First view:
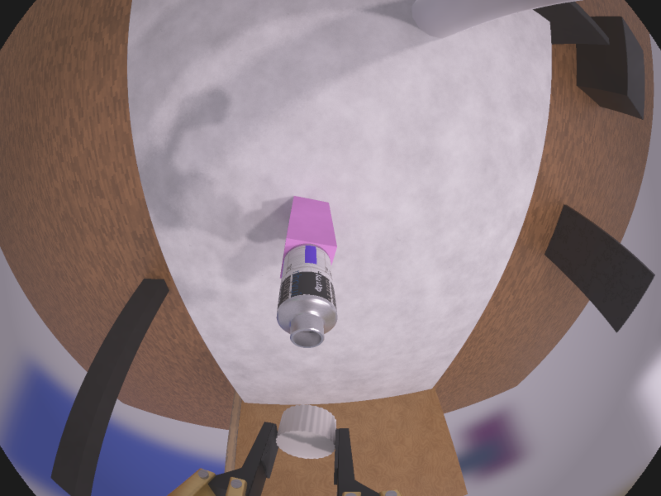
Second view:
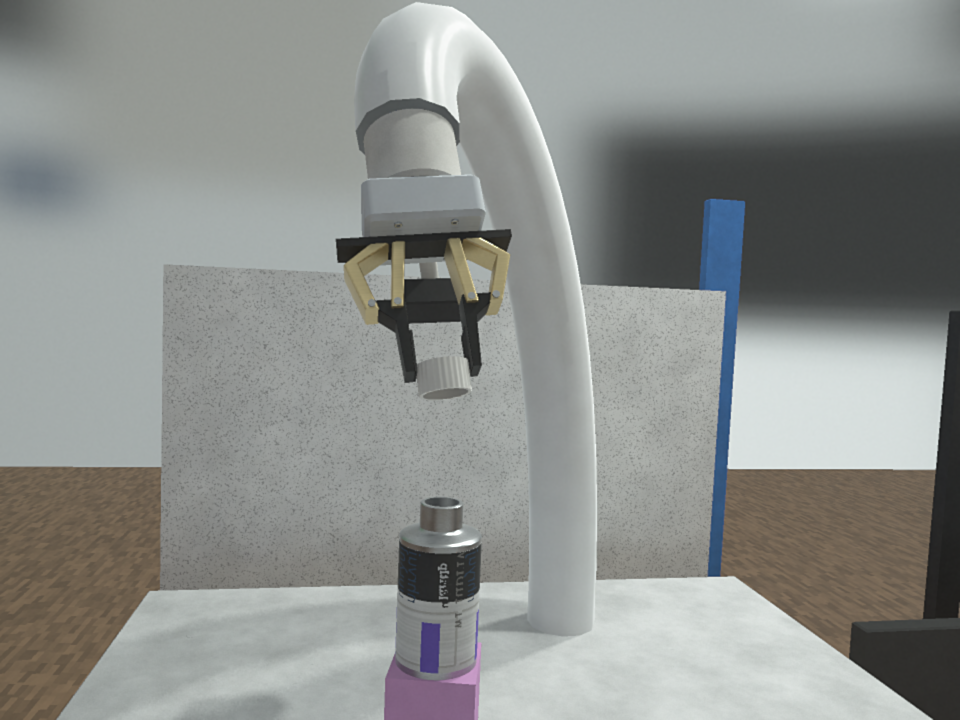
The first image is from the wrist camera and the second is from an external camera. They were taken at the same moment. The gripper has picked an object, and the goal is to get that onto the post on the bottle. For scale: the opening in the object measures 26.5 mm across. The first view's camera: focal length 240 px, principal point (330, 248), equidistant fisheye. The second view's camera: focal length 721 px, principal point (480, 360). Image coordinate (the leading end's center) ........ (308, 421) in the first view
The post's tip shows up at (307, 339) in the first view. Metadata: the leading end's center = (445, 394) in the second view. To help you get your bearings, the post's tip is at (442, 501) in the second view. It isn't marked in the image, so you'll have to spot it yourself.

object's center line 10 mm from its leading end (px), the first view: (306, 434)
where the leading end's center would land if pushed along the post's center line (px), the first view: (307, 337)

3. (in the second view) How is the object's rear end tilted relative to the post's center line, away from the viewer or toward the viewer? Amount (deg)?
away, 19°

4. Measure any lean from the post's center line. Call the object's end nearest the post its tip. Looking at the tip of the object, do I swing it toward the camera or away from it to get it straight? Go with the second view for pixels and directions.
Away
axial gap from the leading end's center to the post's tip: 62.6 mm

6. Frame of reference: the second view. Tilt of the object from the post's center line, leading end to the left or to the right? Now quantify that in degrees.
right, 9°

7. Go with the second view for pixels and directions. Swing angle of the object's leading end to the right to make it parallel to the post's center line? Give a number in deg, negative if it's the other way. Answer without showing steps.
-9
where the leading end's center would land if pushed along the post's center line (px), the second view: (441, 501)
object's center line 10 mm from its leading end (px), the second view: (443, 377)
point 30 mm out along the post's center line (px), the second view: (443, 450)
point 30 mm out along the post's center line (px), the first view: (307, 375)

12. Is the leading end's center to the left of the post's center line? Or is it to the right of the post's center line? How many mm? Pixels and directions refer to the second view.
left, 0.3 mm

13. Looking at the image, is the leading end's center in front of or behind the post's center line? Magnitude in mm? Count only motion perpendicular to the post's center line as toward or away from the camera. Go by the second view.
behind, 1.9 mm
